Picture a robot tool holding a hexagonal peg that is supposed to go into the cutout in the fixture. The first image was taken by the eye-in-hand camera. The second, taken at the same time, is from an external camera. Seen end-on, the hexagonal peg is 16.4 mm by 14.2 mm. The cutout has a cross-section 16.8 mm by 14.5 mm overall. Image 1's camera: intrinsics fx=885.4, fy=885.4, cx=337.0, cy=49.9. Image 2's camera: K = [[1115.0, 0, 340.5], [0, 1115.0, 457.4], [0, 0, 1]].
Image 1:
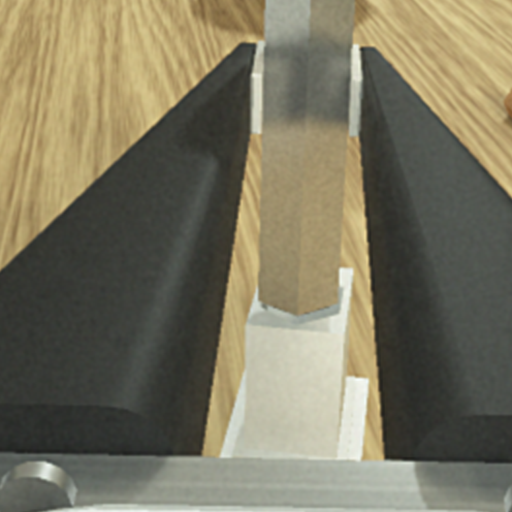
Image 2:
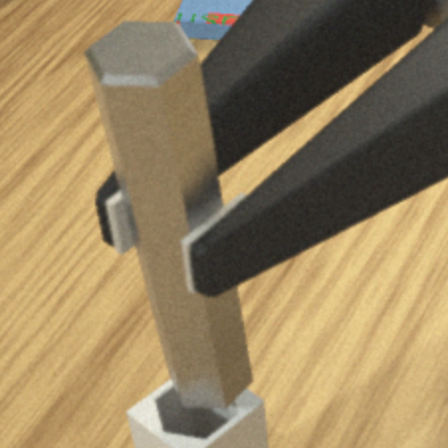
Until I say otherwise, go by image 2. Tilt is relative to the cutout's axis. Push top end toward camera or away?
away
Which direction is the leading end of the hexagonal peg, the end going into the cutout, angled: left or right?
right
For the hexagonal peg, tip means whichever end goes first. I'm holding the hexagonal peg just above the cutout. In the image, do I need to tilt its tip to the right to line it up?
No
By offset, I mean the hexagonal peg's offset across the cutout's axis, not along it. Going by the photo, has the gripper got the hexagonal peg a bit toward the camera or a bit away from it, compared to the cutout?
A bit away from the camera, 2.5 mm.
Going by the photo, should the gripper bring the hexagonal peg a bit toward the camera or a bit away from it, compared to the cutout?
A bit toward the camera, 2.5 mm.
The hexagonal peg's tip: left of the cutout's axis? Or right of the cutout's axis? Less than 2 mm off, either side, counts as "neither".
right
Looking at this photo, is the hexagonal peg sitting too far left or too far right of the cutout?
It's sitting too far right.
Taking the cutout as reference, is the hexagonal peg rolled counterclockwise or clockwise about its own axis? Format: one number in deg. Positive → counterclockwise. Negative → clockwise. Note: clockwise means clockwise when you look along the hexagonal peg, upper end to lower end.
7
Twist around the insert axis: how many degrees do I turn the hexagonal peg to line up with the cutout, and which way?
7°, clockwise
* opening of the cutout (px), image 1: (302, 295)
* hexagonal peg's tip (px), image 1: (298, 293)
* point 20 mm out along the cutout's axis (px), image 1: (305, 202)
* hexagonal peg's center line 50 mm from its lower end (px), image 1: (309, 29)
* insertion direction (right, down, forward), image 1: [-0.05, 0.93, 0.35]
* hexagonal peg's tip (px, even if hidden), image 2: (211, 381)
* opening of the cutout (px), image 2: (195, 406)
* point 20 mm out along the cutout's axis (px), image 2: (183, 333)
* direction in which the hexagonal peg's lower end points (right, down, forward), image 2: [0.04, 0.58, 0.82]
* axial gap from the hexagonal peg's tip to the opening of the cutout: 3.6 mm
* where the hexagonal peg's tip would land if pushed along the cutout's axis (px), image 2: (213, 394)
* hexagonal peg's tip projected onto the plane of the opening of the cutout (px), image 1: (297, 310)
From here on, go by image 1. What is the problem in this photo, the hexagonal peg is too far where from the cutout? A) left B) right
A
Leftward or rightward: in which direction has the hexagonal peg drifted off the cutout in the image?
Leftward
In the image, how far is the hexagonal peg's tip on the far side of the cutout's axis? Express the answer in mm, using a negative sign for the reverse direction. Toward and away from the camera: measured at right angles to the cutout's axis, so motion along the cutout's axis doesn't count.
-4.5
